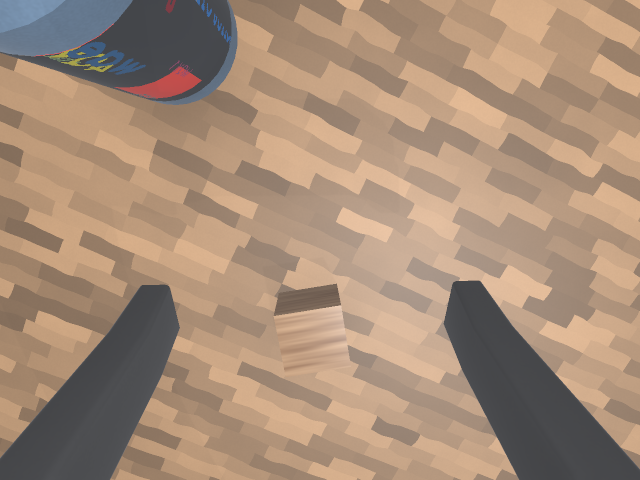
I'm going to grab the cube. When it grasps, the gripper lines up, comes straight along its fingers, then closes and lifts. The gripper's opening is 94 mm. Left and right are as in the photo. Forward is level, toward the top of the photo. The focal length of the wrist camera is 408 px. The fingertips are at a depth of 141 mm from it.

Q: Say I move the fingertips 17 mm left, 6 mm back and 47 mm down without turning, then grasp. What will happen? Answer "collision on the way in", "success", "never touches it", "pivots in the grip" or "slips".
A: slips

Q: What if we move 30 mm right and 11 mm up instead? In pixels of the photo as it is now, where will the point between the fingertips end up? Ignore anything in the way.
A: (406, 318)

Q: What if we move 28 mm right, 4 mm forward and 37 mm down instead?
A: (376, 266)

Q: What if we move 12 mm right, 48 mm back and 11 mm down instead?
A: (343, 409)

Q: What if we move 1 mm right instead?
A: (314, 306)

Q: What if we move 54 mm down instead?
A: (311, 263)

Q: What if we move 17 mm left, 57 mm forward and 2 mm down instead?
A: (259, 135)

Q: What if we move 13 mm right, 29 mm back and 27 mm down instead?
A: (342, 348)
